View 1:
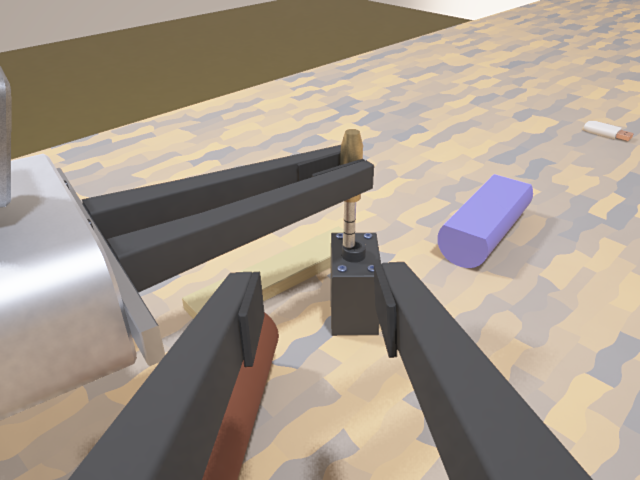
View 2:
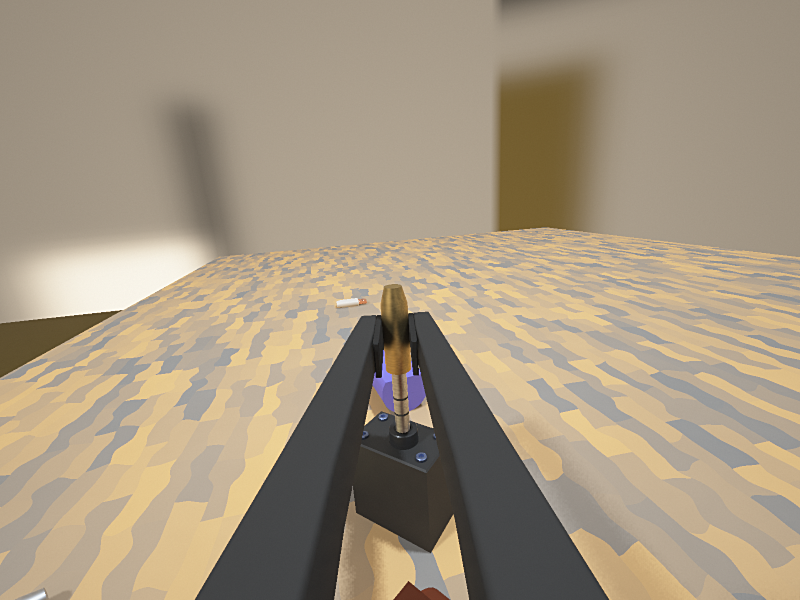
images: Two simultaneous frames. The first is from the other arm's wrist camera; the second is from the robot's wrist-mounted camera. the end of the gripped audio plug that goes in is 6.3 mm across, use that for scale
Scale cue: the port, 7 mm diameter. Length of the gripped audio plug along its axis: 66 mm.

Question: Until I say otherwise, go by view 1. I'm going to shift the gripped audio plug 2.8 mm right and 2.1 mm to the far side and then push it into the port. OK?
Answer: Yes. It's already straight, so go ahead.

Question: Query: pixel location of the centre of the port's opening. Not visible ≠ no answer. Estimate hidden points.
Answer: (354, 245)

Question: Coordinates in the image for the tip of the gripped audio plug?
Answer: (348, 245)

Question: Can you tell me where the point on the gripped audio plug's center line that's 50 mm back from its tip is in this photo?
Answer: (351, 161)

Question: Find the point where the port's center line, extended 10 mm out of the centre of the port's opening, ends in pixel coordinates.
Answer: (354, 230)

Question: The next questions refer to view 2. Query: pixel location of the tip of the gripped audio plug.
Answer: (403, 430)

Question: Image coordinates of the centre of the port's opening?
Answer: (403, 427)

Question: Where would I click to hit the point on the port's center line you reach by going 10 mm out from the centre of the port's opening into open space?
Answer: (401, 408)

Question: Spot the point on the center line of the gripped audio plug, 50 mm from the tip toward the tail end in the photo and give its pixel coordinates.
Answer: (395, 323)

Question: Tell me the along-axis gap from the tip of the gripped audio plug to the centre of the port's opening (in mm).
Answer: 1.3 mm

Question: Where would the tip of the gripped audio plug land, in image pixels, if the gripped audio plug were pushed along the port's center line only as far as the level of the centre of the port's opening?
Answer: (403, 432)

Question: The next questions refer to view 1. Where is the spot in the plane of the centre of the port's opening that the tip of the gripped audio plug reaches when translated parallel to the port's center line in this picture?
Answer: (348, 247)
